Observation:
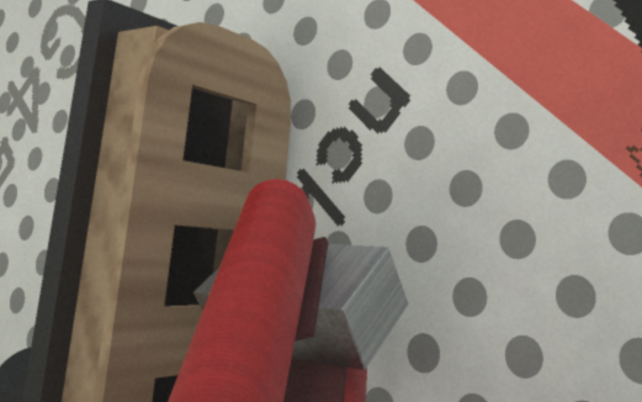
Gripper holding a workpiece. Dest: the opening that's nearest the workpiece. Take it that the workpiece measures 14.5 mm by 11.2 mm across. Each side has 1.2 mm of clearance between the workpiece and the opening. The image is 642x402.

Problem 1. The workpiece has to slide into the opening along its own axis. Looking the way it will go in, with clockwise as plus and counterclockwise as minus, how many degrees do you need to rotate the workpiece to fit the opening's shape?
+39°
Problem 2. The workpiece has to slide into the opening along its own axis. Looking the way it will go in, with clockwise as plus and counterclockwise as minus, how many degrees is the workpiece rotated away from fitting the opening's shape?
-39°
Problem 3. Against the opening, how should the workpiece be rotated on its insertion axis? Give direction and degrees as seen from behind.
Clockwise 39°
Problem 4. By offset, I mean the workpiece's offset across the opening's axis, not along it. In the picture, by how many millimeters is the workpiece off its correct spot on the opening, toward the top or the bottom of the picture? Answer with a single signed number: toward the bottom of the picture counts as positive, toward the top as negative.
+3.6 mm
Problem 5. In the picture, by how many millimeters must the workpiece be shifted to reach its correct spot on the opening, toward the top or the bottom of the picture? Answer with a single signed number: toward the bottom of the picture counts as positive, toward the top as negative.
-3.6 mm
